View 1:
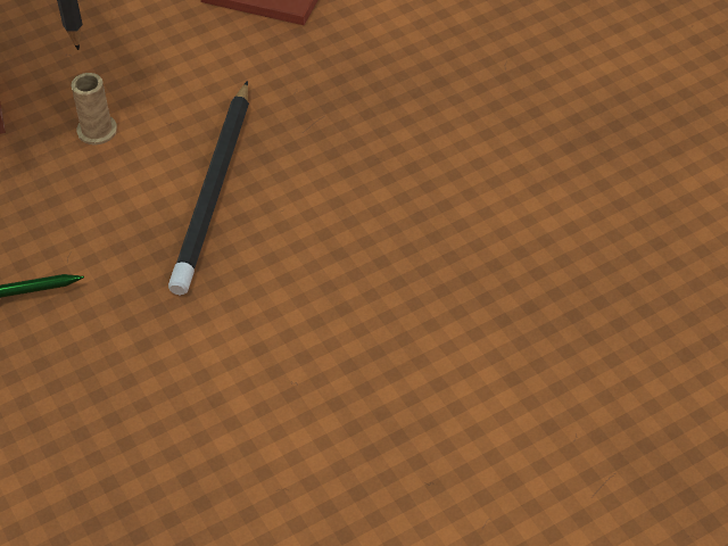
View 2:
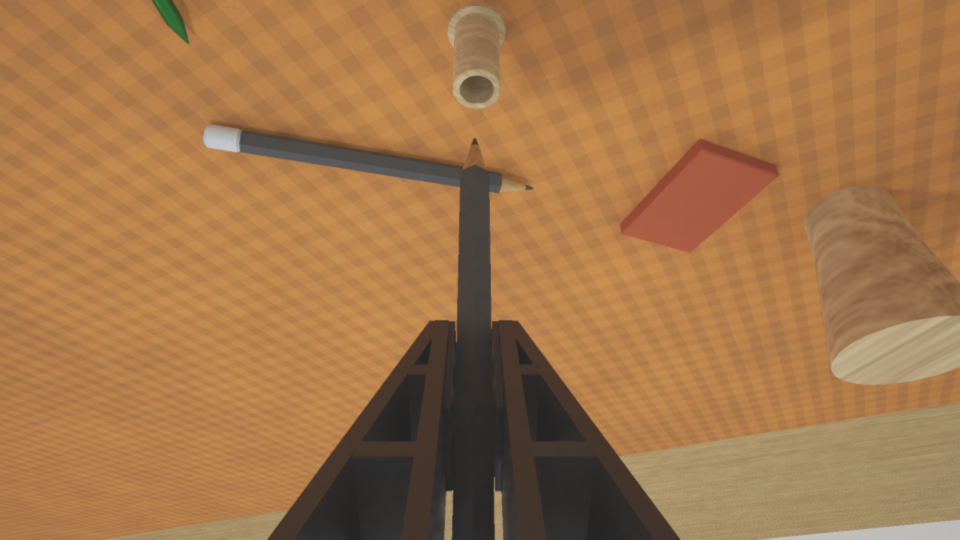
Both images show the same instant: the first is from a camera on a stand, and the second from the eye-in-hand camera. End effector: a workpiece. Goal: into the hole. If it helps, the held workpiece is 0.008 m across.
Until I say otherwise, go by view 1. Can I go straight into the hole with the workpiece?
Yes. It's lined up and straight, so guide it straight in.
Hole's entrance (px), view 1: [86, 83]
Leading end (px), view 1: [78, 49]
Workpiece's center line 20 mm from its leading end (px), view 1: [69, 12]
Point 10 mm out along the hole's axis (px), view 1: [82, 65]
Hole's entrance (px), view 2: [476, 90]
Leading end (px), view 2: [474, 139]
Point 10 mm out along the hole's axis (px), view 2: [476, 115]
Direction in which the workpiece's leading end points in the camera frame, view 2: [0.00, -0.81, 0.58]
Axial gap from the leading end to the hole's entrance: 19.4 mm
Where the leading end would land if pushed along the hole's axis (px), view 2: [474, 89]
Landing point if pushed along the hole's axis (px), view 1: [85, 84]
